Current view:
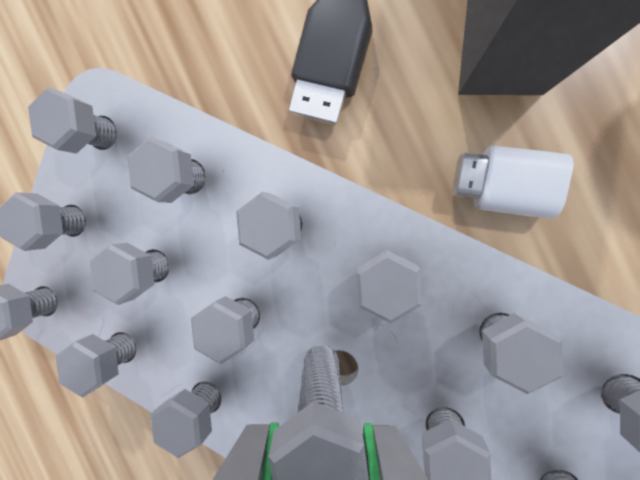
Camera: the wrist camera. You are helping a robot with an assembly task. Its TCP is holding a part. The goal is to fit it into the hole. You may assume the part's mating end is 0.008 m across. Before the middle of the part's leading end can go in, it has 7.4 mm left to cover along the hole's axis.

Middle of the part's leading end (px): (321, 360)
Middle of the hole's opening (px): (340, 367)
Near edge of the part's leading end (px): (326, 344)
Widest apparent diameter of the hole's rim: 37 px
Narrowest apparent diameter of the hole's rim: 34 px
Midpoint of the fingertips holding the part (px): (321, 436)
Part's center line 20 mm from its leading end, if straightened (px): (300, 409)
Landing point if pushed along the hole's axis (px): (326, 347)
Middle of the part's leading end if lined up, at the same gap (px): (335, 382)

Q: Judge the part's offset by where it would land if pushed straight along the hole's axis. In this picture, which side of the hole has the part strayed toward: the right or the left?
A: It has strayed toward the left.

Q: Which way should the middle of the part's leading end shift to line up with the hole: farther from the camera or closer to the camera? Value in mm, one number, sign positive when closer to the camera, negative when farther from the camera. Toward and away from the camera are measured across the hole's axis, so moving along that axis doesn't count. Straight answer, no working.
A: -4

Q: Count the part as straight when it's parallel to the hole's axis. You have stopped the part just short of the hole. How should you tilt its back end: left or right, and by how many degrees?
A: Left, 10°

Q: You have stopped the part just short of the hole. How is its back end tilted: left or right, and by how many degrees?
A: Right, 10°
